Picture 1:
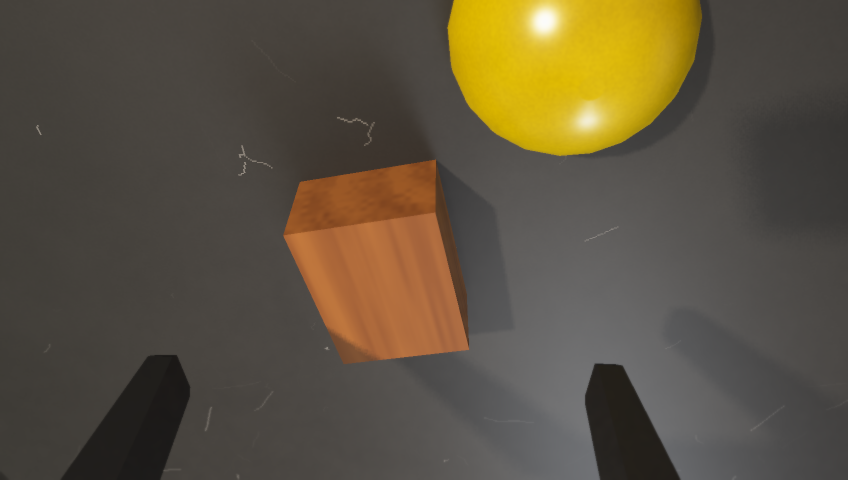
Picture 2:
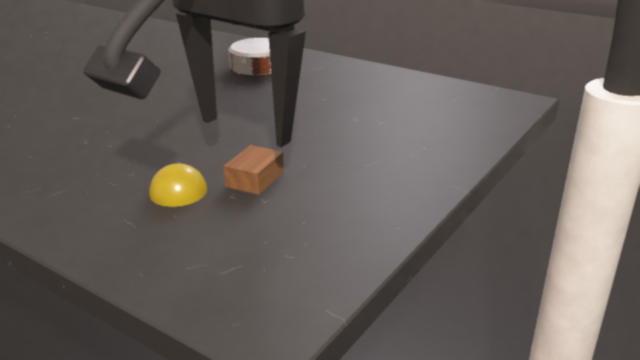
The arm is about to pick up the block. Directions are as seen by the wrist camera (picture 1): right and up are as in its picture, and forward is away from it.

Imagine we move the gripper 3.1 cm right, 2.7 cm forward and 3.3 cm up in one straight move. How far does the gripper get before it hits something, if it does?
About 3.8 cm

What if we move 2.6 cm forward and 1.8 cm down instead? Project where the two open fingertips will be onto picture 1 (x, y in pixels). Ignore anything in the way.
[222, 418] and [563, 425]

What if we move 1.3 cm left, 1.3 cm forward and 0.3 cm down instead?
[152, 372] and [520, 379]

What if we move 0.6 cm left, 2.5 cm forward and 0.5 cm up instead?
[198, 332] and [540, 339]

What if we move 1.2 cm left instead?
[128, 371] and [533, 379]
